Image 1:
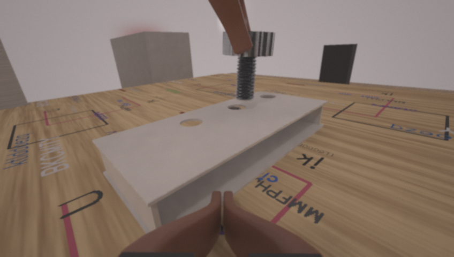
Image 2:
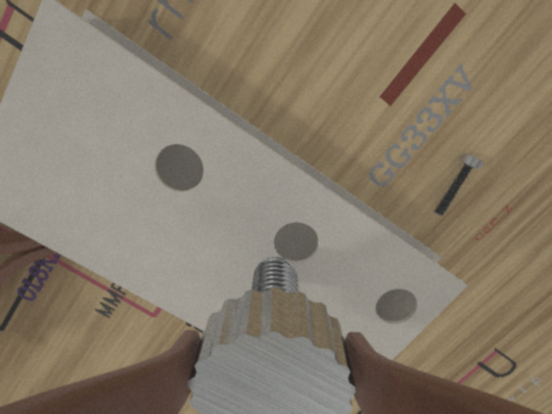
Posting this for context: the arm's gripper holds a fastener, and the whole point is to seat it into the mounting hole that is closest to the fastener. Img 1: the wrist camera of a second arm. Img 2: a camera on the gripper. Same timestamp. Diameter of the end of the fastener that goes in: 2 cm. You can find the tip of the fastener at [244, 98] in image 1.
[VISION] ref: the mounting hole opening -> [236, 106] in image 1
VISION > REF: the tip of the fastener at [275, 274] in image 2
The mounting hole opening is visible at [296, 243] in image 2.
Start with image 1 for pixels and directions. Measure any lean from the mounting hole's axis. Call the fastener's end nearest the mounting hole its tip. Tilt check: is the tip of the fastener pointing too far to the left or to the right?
left
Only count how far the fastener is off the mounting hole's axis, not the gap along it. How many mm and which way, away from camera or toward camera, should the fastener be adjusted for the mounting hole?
11 mm away from the camera.
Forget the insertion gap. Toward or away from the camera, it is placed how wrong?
Too much toward the camera
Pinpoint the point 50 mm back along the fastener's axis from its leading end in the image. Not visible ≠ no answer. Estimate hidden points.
[247, 46]
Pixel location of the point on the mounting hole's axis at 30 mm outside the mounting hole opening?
[236, 79]
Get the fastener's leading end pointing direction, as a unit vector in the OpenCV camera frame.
[-0.02, 0.91, 0.41]
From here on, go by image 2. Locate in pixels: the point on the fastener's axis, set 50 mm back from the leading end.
[272, 363]
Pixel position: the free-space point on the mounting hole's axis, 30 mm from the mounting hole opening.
[300, 275]
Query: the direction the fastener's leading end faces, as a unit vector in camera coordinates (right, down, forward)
[0.01, -0.41, 0.91]
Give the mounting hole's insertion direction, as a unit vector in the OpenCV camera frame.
[0.00, -0.35, 0.94]
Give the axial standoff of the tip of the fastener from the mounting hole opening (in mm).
12 mm
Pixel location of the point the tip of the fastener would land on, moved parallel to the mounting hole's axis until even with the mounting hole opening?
[275, 261]
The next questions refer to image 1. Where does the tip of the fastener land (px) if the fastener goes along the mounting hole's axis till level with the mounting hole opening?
[244, 109]
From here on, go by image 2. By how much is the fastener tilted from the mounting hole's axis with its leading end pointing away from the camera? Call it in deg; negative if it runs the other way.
-4
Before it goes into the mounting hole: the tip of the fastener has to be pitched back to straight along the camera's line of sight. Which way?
Away from the lens
